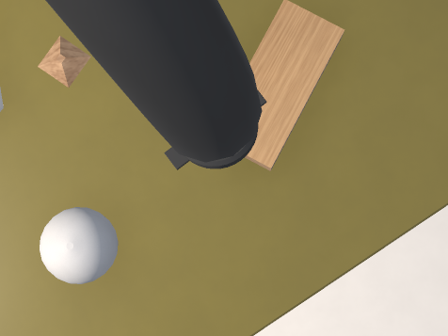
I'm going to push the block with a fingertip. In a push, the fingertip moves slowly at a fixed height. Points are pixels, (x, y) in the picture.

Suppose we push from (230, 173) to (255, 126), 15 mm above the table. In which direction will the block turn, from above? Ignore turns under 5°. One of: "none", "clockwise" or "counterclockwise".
none
